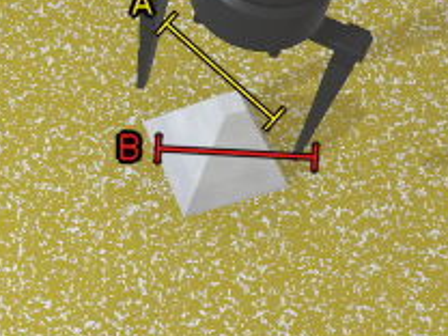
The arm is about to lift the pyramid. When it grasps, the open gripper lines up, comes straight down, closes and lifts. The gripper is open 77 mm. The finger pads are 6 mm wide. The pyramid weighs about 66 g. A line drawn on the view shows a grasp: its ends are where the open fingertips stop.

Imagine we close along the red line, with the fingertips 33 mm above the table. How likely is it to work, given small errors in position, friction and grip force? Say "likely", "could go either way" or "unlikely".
unlikely
